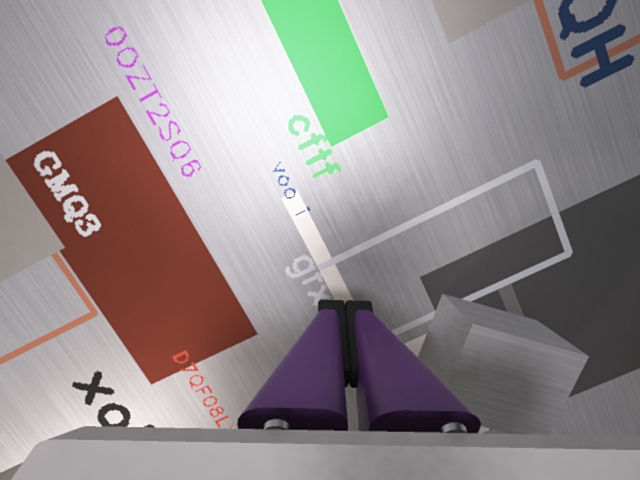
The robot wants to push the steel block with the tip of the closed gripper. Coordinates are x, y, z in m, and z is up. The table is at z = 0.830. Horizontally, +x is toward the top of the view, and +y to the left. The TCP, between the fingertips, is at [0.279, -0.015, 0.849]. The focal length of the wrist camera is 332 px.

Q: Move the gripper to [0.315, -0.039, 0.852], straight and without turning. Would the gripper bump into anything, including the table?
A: No.
